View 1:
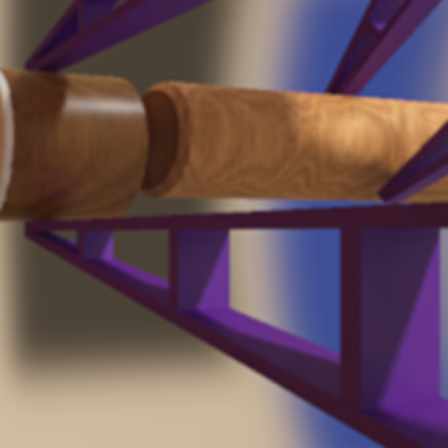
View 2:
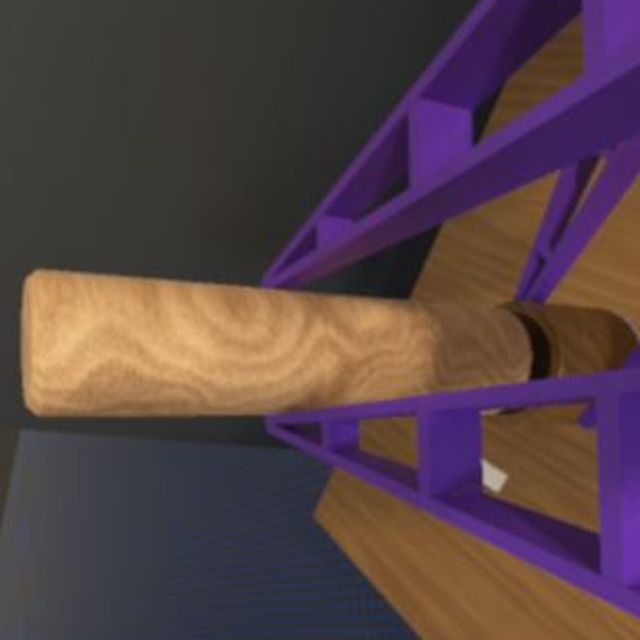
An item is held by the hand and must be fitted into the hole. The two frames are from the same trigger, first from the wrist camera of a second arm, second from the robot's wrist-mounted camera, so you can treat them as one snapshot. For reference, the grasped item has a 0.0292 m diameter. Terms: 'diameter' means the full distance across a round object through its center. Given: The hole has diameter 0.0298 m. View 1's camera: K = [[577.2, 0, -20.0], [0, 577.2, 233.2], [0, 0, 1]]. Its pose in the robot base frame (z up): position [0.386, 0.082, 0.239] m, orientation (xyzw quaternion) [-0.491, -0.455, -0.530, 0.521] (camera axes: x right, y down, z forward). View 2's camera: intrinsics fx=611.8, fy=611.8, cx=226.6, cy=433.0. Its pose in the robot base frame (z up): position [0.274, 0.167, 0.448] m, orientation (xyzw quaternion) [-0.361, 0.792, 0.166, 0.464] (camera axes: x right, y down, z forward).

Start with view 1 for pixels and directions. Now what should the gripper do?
Shift the item 3 mm toward the bottom of the picture and 2 mm to the far side. Then guide it straight in.
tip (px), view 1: (150, 140)
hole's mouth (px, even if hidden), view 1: (109, 151)
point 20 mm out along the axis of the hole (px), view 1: (178, 154)
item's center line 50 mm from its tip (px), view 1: (309, 147)
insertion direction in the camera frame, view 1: [-0.96, 0.00, -0.27]
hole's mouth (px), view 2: (506, 364)
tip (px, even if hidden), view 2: (492, 362)
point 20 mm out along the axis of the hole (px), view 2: (453, 361)
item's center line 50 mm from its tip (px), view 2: (339, 355)
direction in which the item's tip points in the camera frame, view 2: [0.92, -0.01, 0.39]
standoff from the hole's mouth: 10 mm
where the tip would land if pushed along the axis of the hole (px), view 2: (518, 363)
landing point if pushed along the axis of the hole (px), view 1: (115, 138)
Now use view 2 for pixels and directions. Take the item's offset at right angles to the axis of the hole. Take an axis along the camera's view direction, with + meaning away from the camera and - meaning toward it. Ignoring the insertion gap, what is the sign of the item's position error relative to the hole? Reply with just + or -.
-
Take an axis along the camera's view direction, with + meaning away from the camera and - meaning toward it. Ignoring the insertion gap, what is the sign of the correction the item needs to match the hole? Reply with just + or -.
+
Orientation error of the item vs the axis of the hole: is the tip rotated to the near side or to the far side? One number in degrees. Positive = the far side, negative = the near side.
0
